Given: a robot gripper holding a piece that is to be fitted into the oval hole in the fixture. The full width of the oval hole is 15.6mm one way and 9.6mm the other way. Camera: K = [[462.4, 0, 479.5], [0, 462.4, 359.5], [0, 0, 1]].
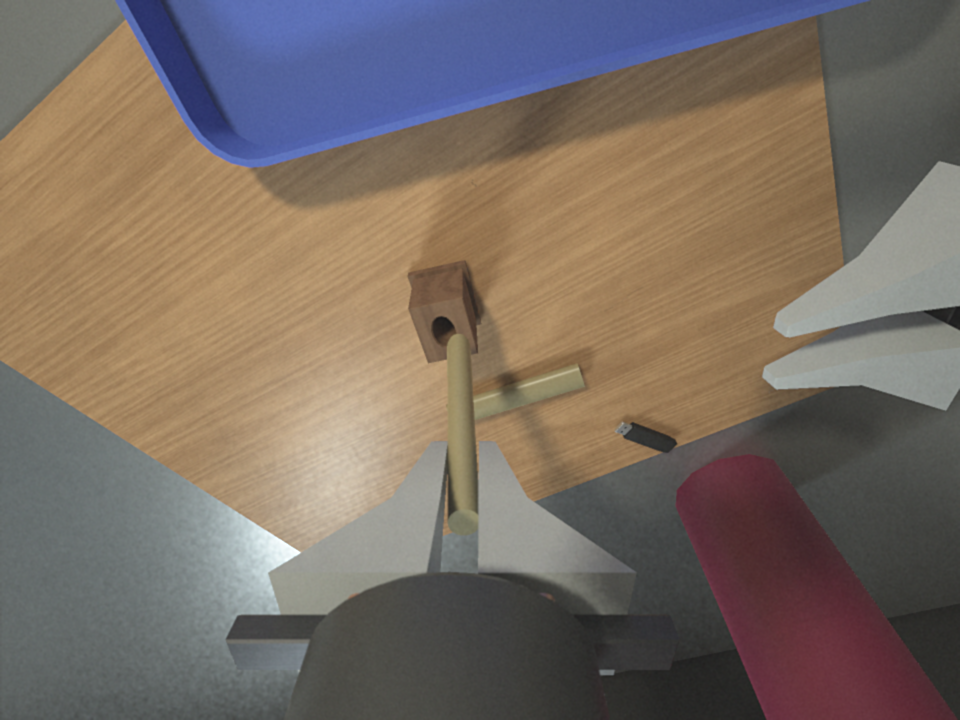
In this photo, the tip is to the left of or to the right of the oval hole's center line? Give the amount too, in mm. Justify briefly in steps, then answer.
Tip at (458, 348), oval hole at (444, 332)
Gap along the axis ≈ 11.9 mm
Pushed straight in, it lands at (458, 332)
Its miss has a component of 14.4 px to the right
Scale that way ≈ 2.38 px/mm
Offset = 14.4 / 2.38 = 6.1 mm
So: right, 6.1 mm
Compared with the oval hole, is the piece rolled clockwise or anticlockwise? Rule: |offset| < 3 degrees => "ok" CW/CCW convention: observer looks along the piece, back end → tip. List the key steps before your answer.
Across its tip, its midline runs from (447, 348) to (470, 348)
Matched to the oval hole, that would run from (447, 350) to (470, 346)
So it's rolled about 13° clockwise
So: clockwise
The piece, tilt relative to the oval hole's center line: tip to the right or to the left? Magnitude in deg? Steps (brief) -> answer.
Tip at (458, 348)
50 mm back along its center line: (462, 452)
If it were straight, that would be at (459, 440)
The difference has a component of 3.6 px to the right
At about 3.15 px/mm, that's 3.6 / 3.15 = 1.1 mm
Its back end leans asin(1.1 / 50) = 1° that way, so its tip points to the left
So: left, 1 degree
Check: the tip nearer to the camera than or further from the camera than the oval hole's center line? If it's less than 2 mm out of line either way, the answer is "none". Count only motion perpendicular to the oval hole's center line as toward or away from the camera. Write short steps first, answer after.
Tip at (458, 348), oval hole at (444, 332)
Gap along the axis ≈ 11.9 mm
Pushed straight in, it lands at (458, 332)
Its miss has a component of 0.7 px nearer to the camera
Scale that way ≈ 1.99 px/mm
Offset = 0.7 / 1.99 = 0.4 mm
So: none
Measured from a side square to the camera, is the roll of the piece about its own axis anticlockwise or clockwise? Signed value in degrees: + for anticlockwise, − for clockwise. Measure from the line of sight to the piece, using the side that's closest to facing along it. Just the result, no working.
0
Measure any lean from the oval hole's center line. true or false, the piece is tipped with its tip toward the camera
true
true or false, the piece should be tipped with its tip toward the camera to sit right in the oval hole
false
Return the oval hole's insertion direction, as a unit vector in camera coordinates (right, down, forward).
[-0.04, -0.60, 0.80]
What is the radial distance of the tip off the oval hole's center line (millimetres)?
6.1 mm
